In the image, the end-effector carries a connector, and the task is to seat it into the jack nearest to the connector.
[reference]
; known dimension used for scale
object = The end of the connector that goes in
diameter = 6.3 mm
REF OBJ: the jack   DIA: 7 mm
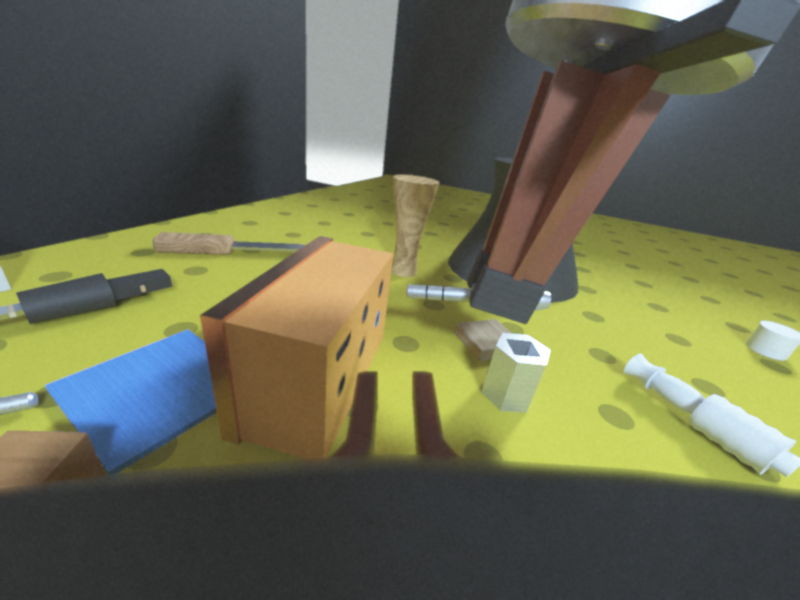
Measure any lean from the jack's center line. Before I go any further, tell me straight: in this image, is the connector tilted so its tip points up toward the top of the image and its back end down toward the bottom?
No
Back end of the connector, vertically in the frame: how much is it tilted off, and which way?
8°, up
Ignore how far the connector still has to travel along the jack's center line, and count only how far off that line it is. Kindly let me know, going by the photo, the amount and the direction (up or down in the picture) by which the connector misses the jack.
Up, 1.2 mm
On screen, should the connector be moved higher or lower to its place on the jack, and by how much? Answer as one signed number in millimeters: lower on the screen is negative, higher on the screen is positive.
-1.2 mm
